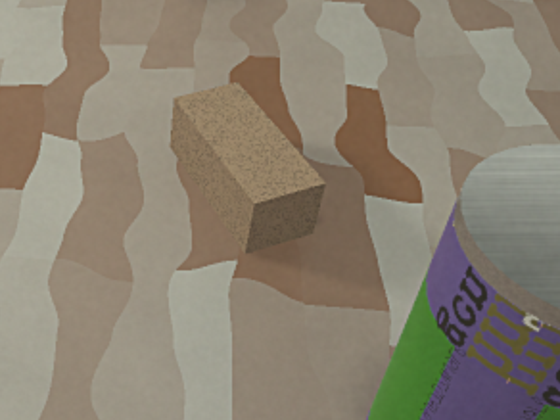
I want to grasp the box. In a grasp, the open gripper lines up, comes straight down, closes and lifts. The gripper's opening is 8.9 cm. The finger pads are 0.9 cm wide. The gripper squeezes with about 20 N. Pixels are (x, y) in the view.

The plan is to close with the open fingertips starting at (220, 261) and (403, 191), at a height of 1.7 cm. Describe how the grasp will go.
The fingers miss it, and close on air.
